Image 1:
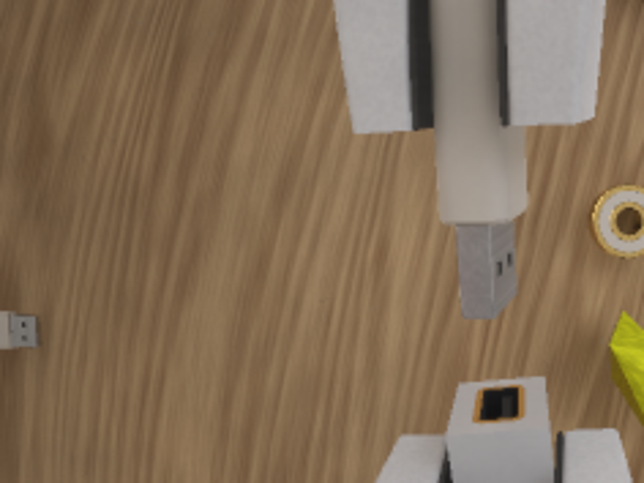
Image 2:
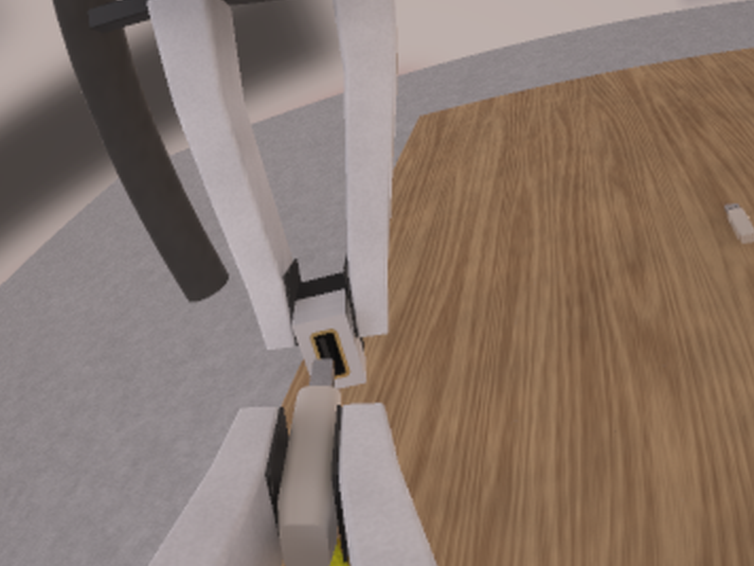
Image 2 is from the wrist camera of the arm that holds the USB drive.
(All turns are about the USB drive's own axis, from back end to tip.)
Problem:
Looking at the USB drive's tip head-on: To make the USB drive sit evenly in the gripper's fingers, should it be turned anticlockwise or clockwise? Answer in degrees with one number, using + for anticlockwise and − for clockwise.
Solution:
-3
